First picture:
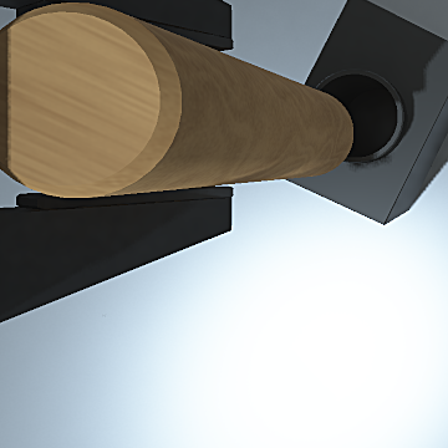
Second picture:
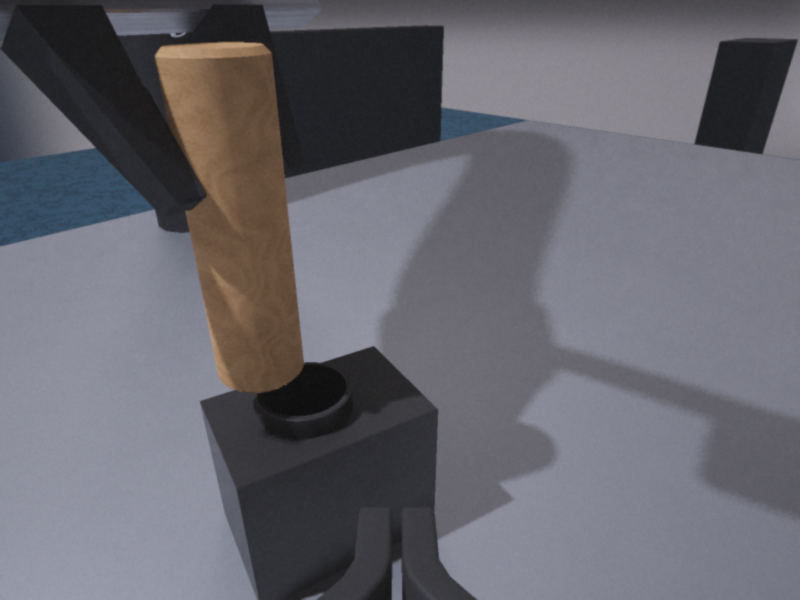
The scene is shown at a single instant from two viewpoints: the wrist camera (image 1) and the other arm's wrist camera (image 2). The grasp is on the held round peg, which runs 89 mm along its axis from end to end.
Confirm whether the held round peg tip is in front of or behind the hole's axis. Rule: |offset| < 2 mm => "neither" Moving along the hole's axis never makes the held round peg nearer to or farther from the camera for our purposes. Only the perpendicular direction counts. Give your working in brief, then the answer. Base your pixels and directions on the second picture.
The second picture: tip at x=262, y=370, hole at x=304, y=388
The first picture: tip at x=310, y=133, hole at x=355, y=115
Let g be the gap along the axis, d the offset away from the second picture's camera, and s the offset to the right in the second picture
s ≈ -11.6 mm
In the second picture it looks 7.0 mm out along the axis: 0.8 g + 0.6 d + 0.03 s = 7.0
In the first picture it looks 10.0 mm out along the axis: 0.26 g + 0.88 d - 0.39 s = 10.0
Solving: g = 5.8 mm, d = 4.5 mm
=> Behind
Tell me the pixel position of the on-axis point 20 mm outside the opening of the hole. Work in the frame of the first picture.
x=335, y=109
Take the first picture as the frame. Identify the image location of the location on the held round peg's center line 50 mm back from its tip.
x=224, y=121
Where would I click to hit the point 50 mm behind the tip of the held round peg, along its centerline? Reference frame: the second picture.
x=238, y=211
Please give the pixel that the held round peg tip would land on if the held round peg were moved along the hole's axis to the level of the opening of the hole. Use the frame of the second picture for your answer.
x=264, y=385
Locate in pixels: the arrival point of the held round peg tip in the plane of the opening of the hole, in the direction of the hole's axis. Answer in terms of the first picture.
x=317, y=134
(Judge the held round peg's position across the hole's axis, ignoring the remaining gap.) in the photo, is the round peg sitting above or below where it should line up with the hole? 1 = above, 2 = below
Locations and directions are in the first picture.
2
